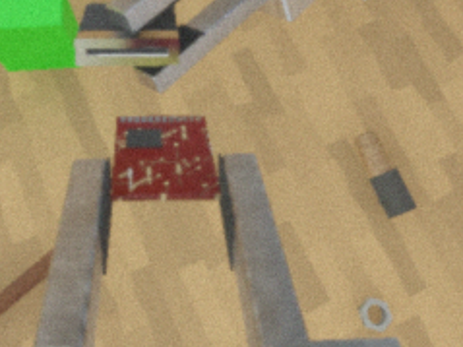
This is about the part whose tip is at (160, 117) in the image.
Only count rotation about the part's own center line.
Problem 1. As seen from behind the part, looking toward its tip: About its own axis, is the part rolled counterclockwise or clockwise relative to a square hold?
clockwise
